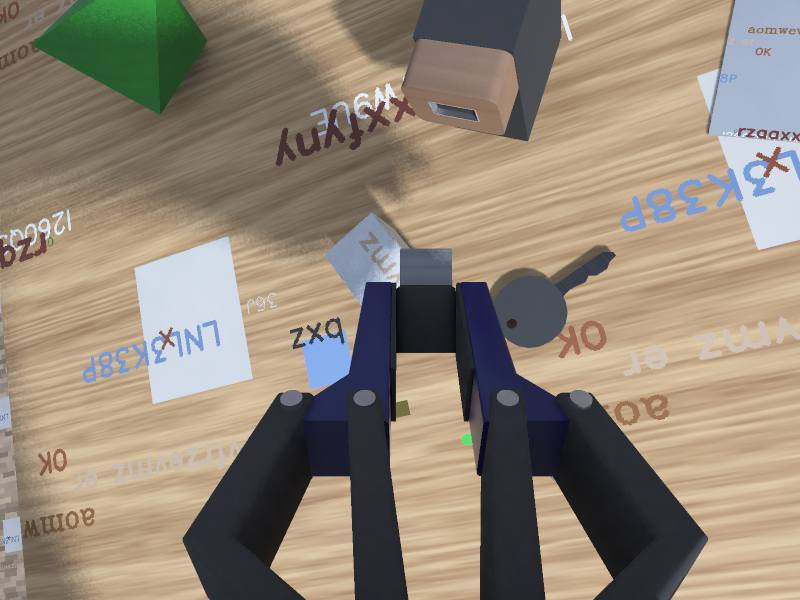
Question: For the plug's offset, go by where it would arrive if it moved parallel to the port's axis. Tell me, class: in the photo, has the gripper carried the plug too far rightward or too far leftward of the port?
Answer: It has carried it too far rightward.
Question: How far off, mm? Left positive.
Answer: -5 mm
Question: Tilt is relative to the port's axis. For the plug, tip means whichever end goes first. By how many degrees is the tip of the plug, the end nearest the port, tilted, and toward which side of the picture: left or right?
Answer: 17.7° to the left
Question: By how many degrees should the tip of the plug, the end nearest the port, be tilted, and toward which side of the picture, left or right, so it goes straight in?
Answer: 17.7° to the right
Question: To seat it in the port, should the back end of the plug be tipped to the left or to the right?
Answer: left
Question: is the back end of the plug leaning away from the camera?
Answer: no
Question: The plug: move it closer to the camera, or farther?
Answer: Farther
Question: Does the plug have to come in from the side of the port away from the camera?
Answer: No
